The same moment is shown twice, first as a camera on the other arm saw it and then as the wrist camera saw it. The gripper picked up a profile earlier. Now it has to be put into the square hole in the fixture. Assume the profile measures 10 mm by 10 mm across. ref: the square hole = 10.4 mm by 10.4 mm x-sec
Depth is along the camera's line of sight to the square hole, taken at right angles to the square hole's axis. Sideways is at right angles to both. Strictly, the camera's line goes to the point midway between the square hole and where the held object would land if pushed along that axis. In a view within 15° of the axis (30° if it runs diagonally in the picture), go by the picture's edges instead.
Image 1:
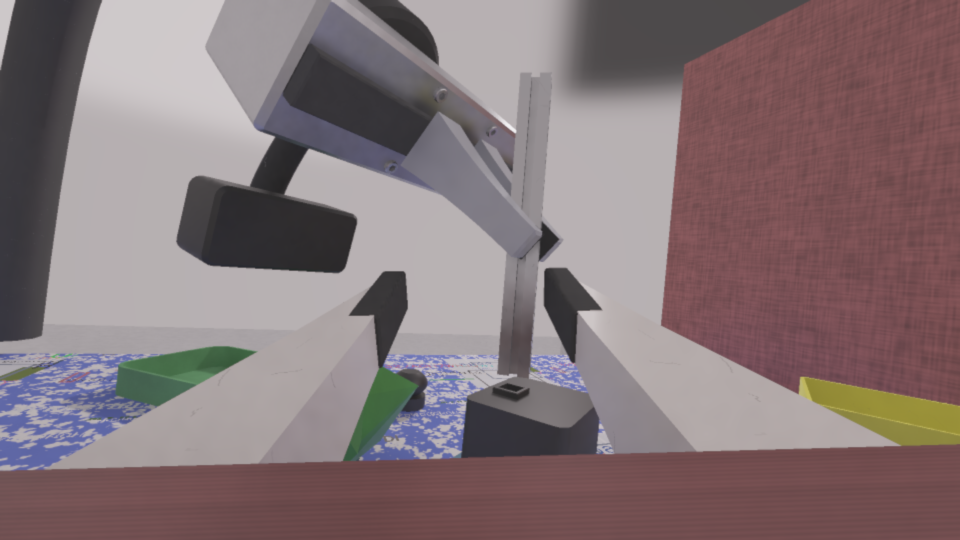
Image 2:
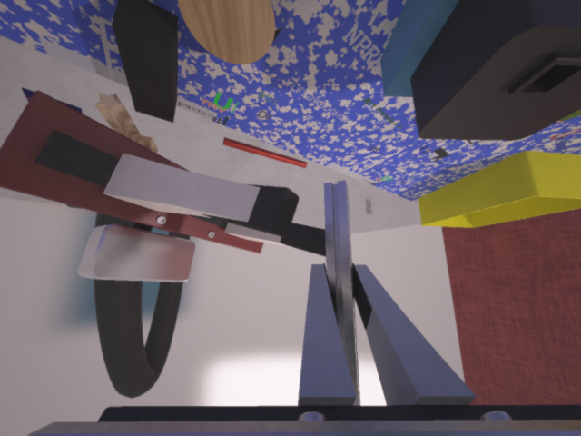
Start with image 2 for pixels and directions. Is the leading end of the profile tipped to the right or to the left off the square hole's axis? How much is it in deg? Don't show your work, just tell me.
left, 1 deg
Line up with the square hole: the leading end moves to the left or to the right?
right
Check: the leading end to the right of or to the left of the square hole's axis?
left
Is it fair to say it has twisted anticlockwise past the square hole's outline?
Yes
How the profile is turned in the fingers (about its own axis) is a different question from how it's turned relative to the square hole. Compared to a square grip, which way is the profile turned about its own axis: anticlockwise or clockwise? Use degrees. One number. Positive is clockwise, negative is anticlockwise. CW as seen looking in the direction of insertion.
-21
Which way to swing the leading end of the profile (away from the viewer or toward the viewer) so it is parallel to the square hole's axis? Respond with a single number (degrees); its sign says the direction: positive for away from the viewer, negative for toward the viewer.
-1
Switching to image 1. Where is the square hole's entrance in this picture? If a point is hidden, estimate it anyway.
(511, 387)
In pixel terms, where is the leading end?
(514, 372)
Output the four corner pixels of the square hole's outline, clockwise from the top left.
(497, 387), (507, 383), (524, 387), (516, 392)
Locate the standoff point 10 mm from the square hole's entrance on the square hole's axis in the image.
(513, 368)
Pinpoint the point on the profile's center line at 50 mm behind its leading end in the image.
(525, 219)
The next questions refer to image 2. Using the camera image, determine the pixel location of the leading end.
(336, 185)
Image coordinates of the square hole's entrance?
(550, 79)
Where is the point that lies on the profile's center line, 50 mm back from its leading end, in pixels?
(341, 296)
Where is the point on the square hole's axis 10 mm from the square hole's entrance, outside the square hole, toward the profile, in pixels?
(558, 103)
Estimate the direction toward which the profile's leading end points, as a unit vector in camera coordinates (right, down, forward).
[0.01, -0.97, 0.24]
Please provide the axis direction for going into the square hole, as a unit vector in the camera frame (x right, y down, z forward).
[0.01, -0.98, 0.21]
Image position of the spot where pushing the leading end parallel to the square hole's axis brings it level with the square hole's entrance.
(334, 135)
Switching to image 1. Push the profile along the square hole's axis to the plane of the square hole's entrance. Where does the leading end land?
(506, 456)
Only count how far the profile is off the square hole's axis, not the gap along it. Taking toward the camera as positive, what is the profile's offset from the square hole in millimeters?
77.4 mm
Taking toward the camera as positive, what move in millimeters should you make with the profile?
-77.4 mm
